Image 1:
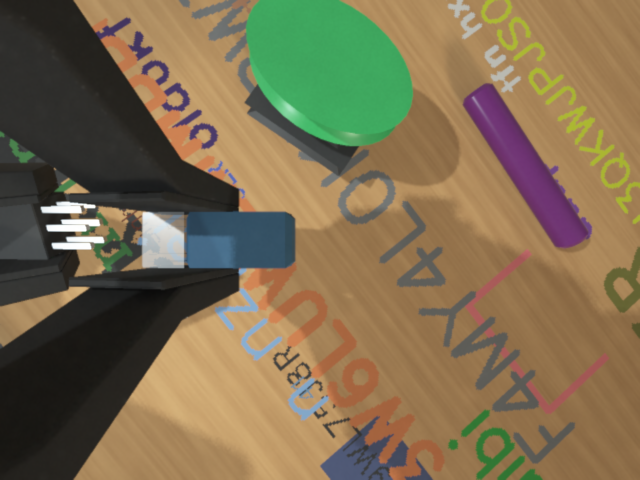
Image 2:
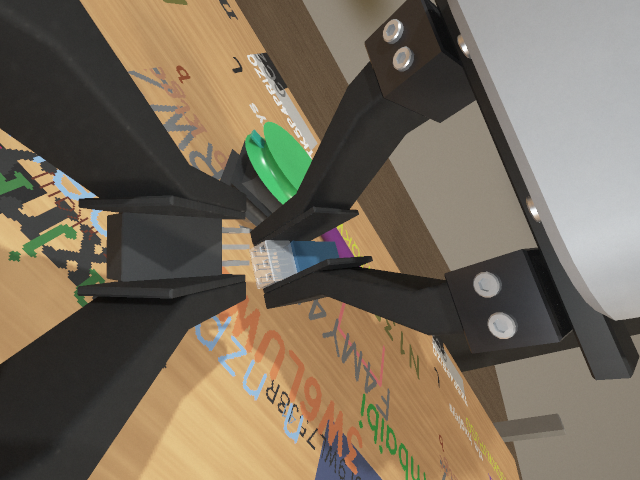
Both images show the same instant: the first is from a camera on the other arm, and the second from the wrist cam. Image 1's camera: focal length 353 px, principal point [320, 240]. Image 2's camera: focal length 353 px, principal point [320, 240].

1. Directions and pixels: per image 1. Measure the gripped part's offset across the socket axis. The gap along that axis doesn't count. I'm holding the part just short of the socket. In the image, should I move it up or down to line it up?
down
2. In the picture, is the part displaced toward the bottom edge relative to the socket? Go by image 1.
No
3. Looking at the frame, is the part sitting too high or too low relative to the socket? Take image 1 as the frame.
Too high
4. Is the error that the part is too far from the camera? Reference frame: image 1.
No
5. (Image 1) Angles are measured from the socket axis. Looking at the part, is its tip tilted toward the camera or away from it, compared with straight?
toward
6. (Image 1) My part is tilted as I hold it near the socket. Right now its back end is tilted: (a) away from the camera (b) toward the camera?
a
